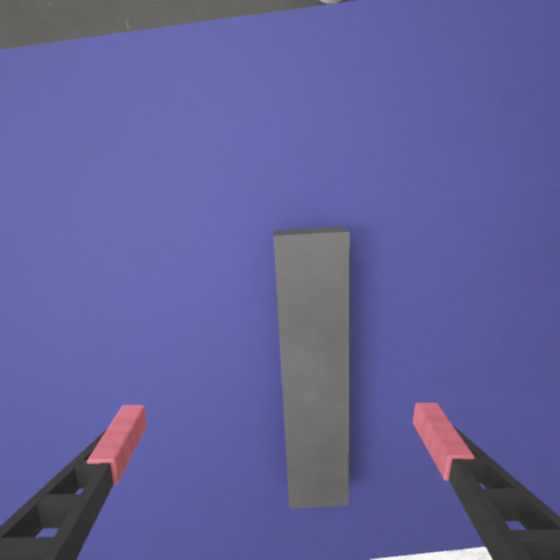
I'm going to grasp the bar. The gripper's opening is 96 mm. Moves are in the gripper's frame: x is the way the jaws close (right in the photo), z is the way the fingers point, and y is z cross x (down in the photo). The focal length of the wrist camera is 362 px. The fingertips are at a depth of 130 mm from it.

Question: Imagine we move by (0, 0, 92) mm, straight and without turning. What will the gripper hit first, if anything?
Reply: Nothing

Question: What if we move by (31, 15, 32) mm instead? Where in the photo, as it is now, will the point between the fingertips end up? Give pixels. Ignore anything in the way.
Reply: (347, 397)

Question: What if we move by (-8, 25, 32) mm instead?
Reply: (262, 416)
